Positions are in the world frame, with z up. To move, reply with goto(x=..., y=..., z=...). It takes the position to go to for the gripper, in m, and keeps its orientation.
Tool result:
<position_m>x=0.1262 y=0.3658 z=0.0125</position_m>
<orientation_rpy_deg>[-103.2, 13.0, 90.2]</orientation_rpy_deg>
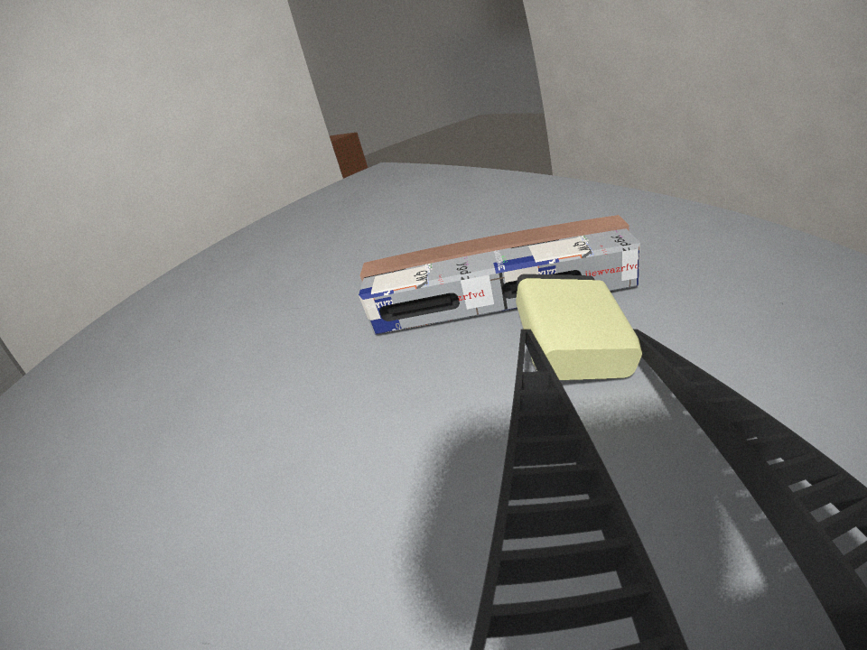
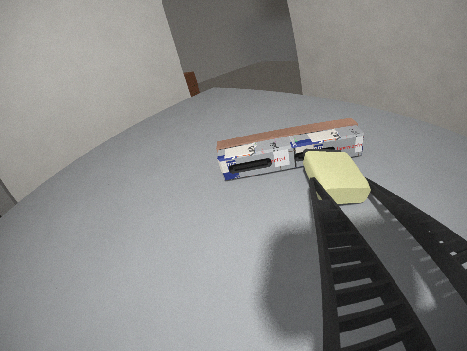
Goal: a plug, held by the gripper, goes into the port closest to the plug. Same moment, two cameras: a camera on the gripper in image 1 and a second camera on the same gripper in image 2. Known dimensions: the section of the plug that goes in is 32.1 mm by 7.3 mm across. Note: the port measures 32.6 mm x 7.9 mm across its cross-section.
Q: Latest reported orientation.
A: [-103.2, 13.0, 90.2]
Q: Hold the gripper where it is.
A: goto(x=0.1262, y=0.3658, z=0.0125)
